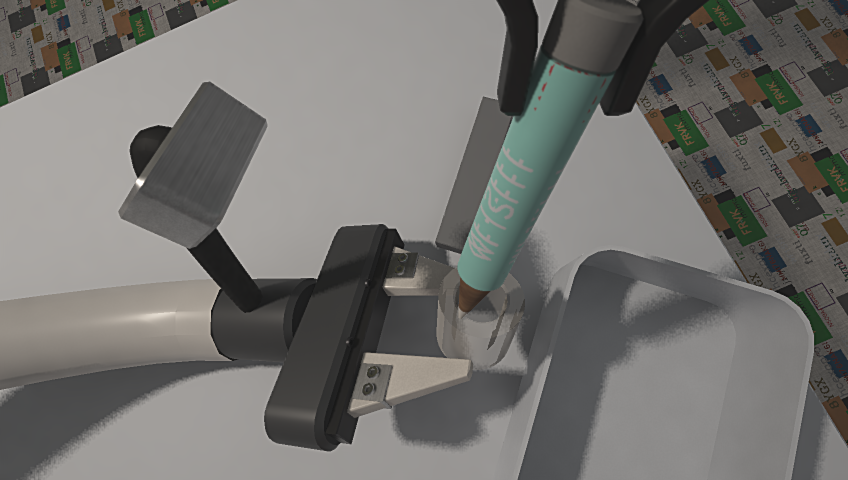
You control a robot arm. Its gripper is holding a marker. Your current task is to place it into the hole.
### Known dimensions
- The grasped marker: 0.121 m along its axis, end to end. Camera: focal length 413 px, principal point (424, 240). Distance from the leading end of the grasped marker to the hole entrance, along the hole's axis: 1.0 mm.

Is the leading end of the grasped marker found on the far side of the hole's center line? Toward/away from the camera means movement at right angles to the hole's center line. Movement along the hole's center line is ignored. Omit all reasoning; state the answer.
no

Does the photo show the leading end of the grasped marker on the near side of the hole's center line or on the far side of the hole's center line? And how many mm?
near side, 11.8 mm
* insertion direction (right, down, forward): [0.00, 0.60, 0.80]
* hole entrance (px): (481, 297)

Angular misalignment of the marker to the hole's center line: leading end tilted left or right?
left

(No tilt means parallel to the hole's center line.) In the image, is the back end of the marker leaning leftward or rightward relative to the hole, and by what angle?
Rightward, 9°
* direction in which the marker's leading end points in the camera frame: [-0.19, 0.68, 0.71]
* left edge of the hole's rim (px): (456, 292)

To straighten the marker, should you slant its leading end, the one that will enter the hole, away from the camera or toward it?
away

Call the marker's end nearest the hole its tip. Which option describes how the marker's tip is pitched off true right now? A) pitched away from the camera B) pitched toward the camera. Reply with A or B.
B
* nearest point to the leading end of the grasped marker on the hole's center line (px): (481, 296)
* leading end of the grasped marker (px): (460, 317)

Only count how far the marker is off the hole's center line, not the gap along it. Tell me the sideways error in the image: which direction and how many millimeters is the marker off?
Left, 7.2 mm

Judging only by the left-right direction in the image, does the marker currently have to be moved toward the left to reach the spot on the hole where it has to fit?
No
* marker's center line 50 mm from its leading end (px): (497, 234)
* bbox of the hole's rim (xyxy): [455, 275, 507, 321]
